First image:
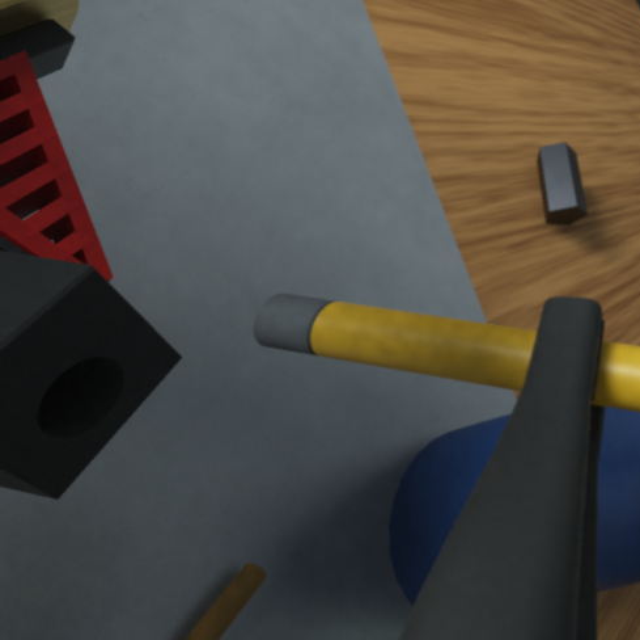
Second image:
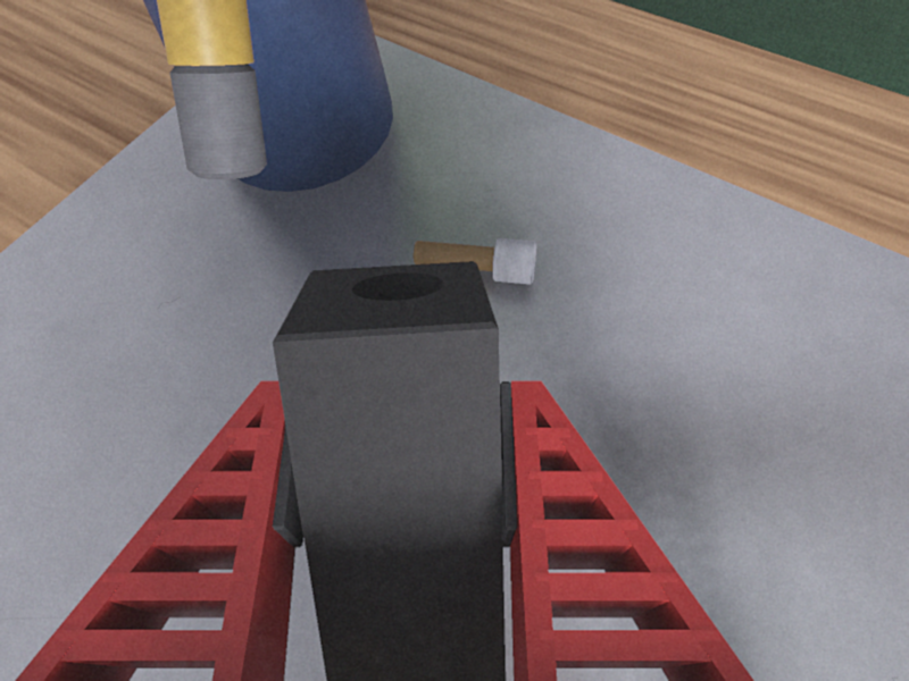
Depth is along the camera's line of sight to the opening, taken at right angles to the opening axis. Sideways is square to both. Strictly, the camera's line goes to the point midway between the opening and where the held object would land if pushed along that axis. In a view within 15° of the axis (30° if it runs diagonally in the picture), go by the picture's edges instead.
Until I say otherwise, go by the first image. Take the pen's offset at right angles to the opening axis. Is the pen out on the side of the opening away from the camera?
Yes
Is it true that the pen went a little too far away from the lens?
Yes
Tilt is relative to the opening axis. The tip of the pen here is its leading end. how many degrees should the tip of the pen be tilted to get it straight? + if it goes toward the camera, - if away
+4.6°
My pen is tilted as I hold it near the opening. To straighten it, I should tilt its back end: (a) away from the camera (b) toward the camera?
a
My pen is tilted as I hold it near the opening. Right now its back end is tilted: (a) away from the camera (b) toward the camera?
b
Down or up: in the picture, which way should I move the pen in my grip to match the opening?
down
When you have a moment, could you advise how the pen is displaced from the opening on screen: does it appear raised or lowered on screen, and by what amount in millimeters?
Raised, 18.8 mm
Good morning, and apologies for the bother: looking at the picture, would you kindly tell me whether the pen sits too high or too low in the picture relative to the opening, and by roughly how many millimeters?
Too high, by 18.8 mm
